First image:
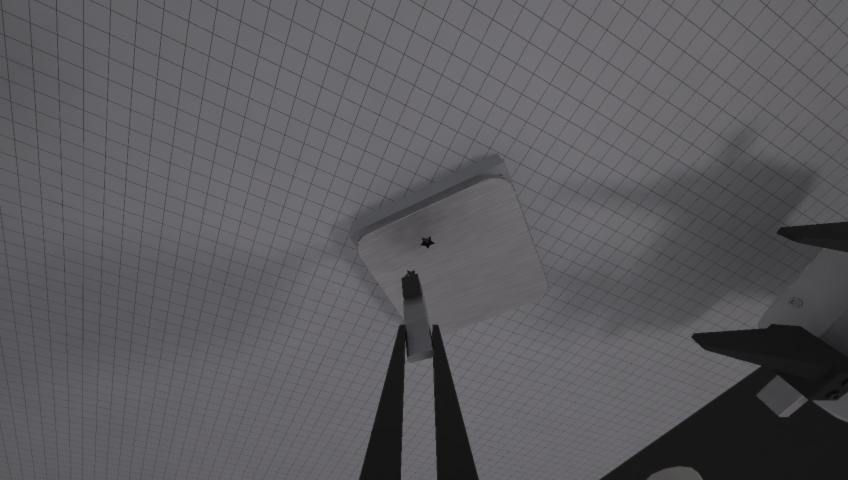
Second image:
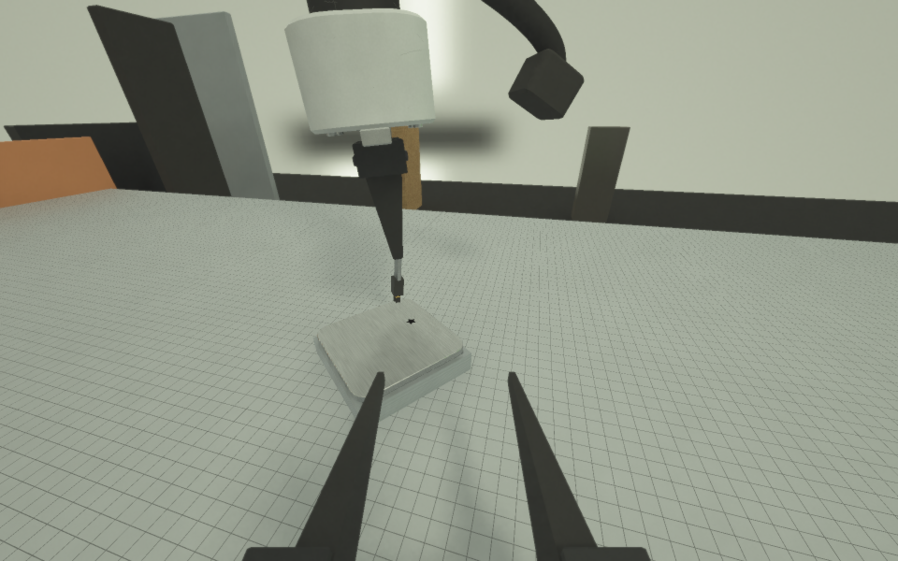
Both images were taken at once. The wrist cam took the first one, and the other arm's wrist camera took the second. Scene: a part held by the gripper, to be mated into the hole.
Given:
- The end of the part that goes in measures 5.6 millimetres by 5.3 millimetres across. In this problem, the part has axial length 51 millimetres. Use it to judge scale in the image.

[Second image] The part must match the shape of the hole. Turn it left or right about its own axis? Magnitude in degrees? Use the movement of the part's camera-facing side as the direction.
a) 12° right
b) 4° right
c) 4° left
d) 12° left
a
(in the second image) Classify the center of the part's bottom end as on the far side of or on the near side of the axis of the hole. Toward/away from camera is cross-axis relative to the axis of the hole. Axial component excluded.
far side
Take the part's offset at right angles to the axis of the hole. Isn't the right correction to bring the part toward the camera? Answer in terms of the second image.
Yes
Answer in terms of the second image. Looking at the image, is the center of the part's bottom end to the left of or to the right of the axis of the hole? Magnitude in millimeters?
9.1 mm left
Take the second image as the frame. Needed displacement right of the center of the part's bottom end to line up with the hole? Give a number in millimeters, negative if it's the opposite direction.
9.1
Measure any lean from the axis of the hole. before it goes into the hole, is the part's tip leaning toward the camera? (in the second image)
no
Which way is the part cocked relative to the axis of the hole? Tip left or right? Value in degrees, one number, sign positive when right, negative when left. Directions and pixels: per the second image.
-5
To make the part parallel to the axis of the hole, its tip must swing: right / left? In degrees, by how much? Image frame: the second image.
5° right
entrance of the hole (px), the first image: (427, 242)
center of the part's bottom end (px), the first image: (410, 274)
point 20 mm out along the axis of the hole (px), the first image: (430, 265)
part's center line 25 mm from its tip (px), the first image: (414, 307)
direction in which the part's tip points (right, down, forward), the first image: [-0.09, -0.40, 0.91]
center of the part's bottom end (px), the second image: (397, 301)
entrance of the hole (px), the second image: (411, 321)
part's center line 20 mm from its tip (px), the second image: (397, 278)
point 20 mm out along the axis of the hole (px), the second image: (409, 298)
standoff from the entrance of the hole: 13.7 mm
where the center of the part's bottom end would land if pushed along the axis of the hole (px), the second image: (398, 316)
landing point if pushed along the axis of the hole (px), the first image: (410, 258)
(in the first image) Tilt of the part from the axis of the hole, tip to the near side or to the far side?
far side
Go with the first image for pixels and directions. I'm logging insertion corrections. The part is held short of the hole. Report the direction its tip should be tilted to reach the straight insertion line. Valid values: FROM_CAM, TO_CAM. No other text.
TO_CAM
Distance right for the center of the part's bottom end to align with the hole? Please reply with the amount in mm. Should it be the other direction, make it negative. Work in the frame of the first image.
9.0
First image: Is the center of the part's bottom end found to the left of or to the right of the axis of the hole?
left
